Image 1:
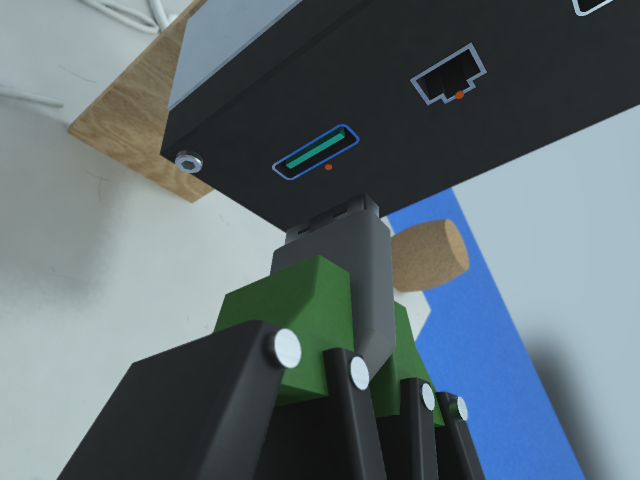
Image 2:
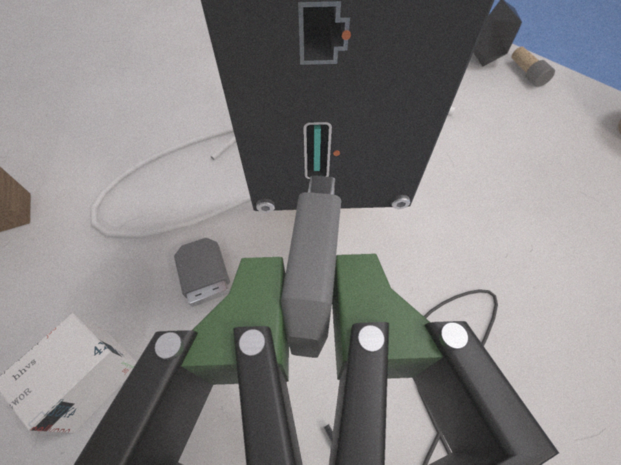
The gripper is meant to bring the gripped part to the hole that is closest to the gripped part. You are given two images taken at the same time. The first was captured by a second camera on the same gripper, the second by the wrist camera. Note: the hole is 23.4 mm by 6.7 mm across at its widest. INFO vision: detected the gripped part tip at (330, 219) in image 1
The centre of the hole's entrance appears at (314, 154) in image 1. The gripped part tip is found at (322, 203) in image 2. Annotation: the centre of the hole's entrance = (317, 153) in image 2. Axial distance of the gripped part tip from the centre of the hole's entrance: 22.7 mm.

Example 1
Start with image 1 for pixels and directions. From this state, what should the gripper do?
Swing the gripped part's tail end 5 deg right and 7 deg away from the camera, pivoting on its tip. Move the gripped part 3 mm left and 2 mm away from the camera. Then slide it straight in.
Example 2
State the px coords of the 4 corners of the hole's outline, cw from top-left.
(272, 166), (343, 124), (358, 140), (289, 179)
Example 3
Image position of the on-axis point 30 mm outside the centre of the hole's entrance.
(317, 252)
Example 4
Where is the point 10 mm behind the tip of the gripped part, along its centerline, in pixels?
(328, 254)
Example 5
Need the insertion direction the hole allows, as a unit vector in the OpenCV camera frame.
[-0.03, -0.85, 0.52]
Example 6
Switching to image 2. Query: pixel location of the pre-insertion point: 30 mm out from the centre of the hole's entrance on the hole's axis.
(321, 233)
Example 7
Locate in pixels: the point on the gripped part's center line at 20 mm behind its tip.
(313, 268)
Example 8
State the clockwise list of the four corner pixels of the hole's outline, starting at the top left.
(306, 124), (329, 124), (326, 177), (307, 177)
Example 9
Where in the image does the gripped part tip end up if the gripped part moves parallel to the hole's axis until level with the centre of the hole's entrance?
(318, 144)
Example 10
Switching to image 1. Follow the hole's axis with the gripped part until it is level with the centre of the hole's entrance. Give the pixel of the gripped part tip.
(326, 147)
